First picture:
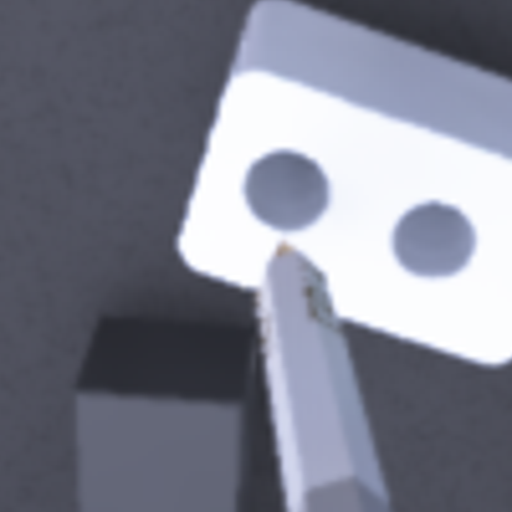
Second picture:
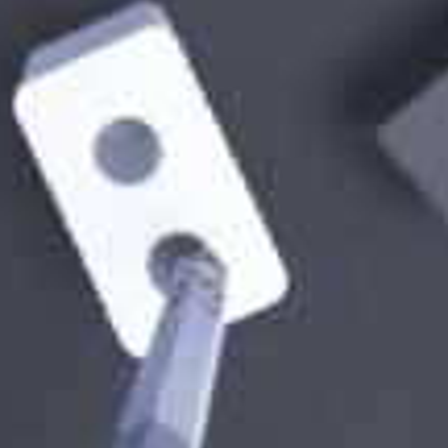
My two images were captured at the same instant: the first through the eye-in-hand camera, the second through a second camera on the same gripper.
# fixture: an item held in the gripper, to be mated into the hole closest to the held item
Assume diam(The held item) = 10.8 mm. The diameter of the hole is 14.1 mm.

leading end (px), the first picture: (282, 239)
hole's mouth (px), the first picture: (286, 192)
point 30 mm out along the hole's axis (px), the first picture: (271, 280)
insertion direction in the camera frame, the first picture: [0.00, -0.56, 0.83]
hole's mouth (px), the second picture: (181, 267)
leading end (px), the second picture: (212, 247)
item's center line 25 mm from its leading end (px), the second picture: (200, 290)
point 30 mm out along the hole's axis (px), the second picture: (194, 330)
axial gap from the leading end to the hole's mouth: 1.5 mm
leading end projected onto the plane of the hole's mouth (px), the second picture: (211, 244)
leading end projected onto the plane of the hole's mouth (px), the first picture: (282, 235)
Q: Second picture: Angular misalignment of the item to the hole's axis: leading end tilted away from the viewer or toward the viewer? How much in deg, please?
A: 4° away
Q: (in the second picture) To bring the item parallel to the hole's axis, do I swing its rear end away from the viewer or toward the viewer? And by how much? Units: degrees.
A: 4° away
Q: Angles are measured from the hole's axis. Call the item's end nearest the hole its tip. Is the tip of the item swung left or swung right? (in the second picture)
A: It's swung right.
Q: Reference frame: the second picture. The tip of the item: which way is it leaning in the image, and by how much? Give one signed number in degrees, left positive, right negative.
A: -9°
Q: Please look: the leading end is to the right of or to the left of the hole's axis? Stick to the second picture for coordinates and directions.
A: right
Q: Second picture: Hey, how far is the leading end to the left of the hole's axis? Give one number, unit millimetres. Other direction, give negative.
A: -6.7
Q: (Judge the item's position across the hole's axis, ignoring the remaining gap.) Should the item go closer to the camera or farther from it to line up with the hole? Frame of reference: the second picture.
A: Farther
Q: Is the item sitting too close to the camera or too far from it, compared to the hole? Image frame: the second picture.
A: Too close
